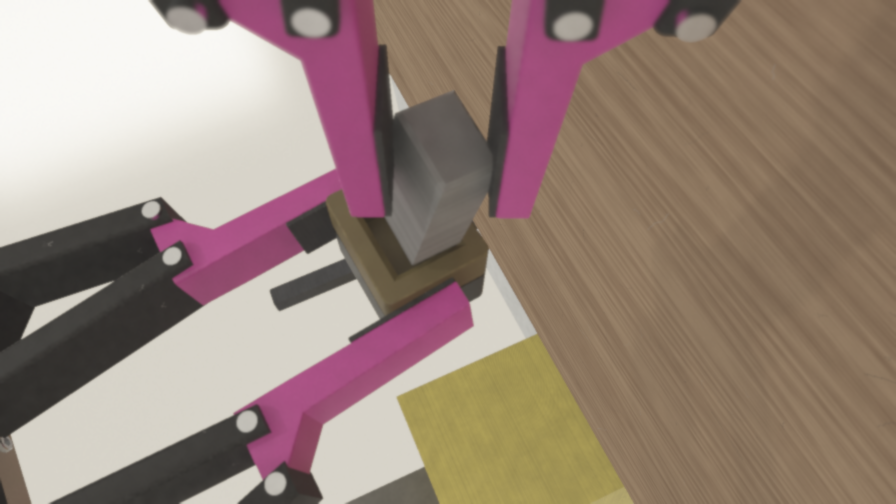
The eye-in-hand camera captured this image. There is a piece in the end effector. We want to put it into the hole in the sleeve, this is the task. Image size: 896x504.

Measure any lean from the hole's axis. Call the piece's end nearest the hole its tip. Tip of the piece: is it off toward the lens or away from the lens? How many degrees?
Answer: Away from the lens, 6°

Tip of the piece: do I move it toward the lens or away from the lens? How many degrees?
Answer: Toward the lens, 6°

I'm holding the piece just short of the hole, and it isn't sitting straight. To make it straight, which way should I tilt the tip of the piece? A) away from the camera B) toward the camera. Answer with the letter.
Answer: B

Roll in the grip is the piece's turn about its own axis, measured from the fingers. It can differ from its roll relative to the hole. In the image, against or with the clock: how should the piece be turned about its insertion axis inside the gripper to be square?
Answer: with the clock

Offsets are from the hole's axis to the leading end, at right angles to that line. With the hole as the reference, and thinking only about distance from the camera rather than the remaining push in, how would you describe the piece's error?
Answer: Closer to the camera than the target

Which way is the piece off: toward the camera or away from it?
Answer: Toward the camera, 1 mm.

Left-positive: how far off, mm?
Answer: -3 mm

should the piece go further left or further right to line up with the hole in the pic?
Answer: further left

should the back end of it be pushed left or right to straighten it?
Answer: left

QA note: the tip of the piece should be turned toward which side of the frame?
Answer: Right

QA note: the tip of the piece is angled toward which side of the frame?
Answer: Left
